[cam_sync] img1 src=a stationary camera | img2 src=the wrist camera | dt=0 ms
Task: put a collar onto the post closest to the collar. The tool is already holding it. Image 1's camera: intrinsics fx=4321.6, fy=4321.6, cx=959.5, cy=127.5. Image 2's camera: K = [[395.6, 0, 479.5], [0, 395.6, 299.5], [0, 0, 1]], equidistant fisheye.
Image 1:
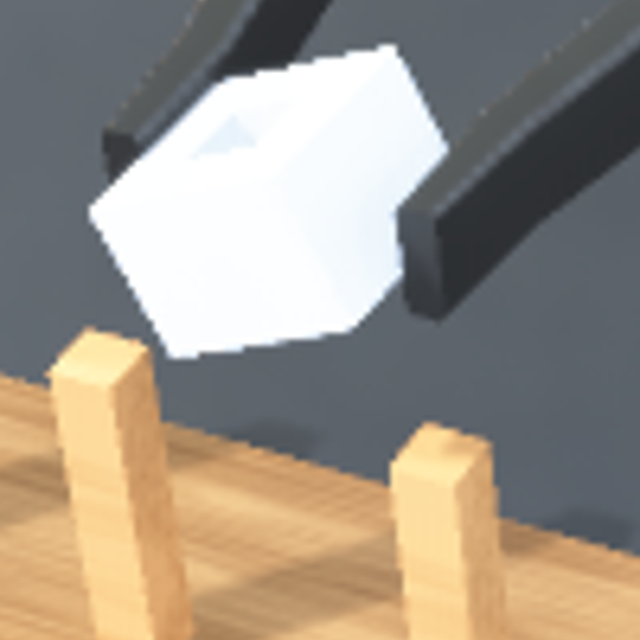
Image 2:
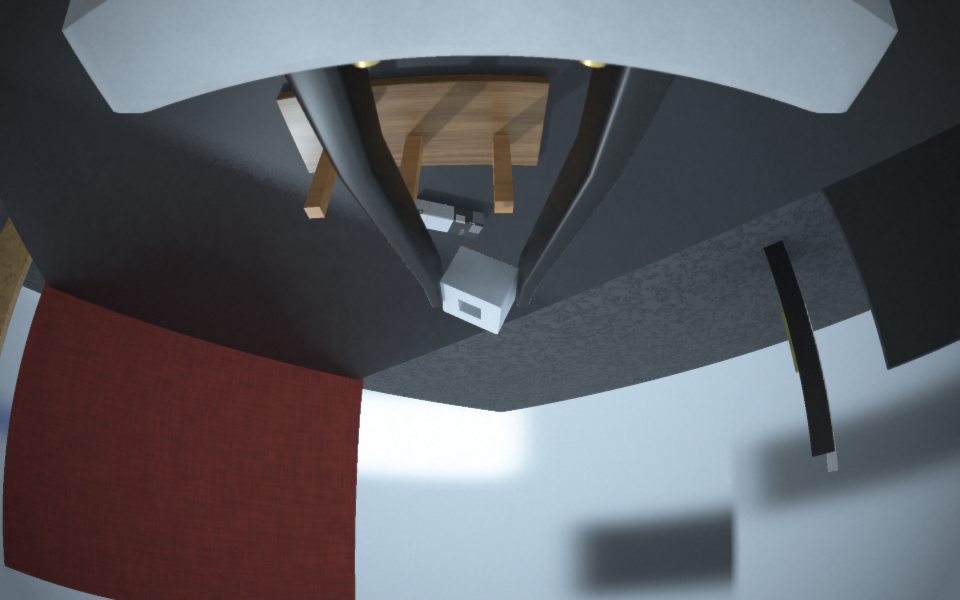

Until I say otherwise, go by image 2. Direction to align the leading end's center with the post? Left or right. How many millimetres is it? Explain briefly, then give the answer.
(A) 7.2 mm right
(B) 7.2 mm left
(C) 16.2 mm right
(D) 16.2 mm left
Leading end at (489, 273), post at (504, 207)
Gap along the axis ≈ 29.7 mm
Pushed straight on, it lands at (488, 218)
Its miss has a component of 15.8 px left
Scale that way ≈ 2.18 px/mm
Offset = 15.8 / 2.18 = 7.2 mm
Answer: A
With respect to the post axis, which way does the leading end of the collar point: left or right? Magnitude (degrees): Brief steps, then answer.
Leading end at (489, 273)
10 mm back along its center line: (479, 291)
If it were straight, that would be at (489, 294)
The difference has a component of 10.2 px left
At about 2.39 px/mm, that's 10.2 / 2.39 = 4.3 mm
Its rear end leans asin(4.3 / 10) = 25° that way, so its leading end points right
Answer: Right, 25°
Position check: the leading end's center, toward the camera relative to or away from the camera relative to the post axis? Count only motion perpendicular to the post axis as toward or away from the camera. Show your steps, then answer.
Image 2: leading end at (489, 273), post at (504, 207)
Image 1: leading end at (323, 276), post at (439, 454)
Let g be the gap along the axis, d the offset away from image 2's camera, and s the offset to the right in image 2
s ≈ -7.2 mm
In image 2 it looks 28.0 mm out along the axis: 0.78 g + 0.63 d + 0.02 s = 28.0
In image 1 it looks 20.6 mm out along the axis: 0.76 g - 0.56 d - 0.32 s = 20.6
Solving: g = 29.8 mm, d = 7.8 mm
Answer: Away
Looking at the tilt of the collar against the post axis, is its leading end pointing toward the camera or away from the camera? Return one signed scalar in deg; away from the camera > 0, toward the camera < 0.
3
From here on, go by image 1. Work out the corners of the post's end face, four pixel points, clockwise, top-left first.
(424, 423), (489, 441), (454, 486), (388, 468)
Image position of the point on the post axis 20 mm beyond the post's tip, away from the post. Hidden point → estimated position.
(423, 317)
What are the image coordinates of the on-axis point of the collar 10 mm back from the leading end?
(281, 199)
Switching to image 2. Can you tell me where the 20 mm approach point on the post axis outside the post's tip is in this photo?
(505, 244)
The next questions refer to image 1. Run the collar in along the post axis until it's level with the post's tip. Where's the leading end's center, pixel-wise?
(350, 484)
